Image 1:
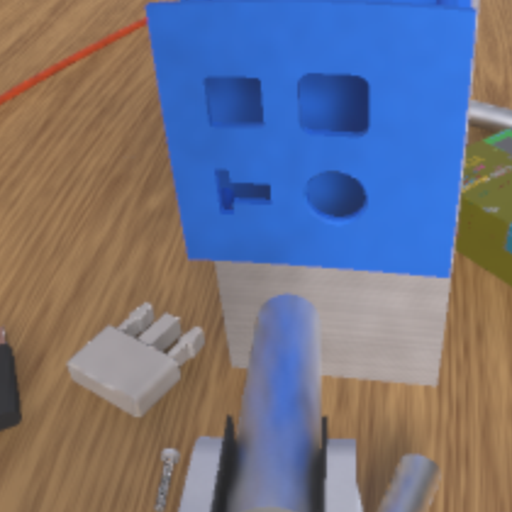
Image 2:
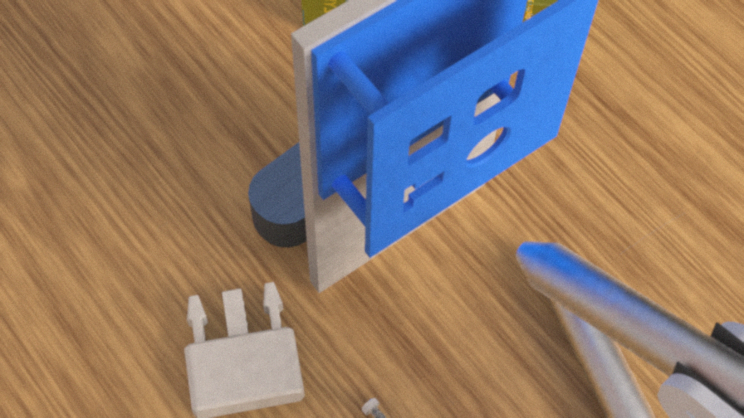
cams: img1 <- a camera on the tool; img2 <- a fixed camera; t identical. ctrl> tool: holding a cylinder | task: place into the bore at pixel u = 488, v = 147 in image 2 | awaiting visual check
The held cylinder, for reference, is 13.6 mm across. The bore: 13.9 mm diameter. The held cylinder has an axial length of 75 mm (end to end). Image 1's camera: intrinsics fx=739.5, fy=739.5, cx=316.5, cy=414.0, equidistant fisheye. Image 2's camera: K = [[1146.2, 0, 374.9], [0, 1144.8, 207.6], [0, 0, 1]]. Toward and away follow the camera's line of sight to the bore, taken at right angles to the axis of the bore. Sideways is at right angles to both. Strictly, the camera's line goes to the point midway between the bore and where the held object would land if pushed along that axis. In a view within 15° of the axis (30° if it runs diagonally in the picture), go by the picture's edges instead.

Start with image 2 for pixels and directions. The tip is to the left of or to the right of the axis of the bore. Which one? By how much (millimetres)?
11.3 mm left
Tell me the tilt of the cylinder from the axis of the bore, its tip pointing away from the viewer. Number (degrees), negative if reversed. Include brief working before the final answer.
If it were straight, the cylinder would be seen about 75° from end-on
It's seen about 63° from end-on
Its tail end leans 75 - 63 = 12° toward the viewer, so its tip points away from the viewer
Answer: +12
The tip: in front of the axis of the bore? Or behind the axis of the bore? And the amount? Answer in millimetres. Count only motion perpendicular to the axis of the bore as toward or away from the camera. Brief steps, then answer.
Image 2: tip at (522, 250), bore at (488, 147)
Image 1: tip at (289, 307), bore at (335, 198)
Let g be the gap along the axis, d the offset away from image 2's camera, and s the offset to the right in image 2
s ≈ -11.3 mm
In image 2 it looks 26.7 mm out along the axis: 0.94 g + 0.34 d + 0.01 s = 26.7
In image 1 it looks -4.1 mm across the axis (right is positive): 0.58 d + 0.81 s = -4.1
Solving: g = 25.4 mm, d = 8.7 mm
Answer: 8.7 mm behind
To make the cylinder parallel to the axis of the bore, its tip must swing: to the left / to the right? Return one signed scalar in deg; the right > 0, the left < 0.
+15
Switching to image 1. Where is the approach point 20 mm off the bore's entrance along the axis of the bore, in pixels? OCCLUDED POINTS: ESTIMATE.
(322, 250)
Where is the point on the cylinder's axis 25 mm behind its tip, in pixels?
(284, 362)
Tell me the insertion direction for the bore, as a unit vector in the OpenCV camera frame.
[0.15, -0.77, 0.63]
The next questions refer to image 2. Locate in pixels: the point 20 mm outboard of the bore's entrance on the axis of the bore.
(536, 201)
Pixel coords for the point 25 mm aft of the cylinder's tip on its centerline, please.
(597, 297)
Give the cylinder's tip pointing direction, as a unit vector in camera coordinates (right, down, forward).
[-0.68, -0.46, 0.56]
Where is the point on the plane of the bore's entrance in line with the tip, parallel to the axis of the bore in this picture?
(464, 183)
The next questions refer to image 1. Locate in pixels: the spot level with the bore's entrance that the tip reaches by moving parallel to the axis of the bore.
(308, 239)
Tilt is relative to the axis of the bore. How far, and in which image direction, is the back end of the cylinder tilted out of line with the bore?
5° to the right
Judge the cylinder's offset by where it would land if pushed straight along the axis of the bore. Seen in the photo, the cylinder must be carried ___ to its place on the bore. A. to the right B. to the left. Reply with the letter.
A
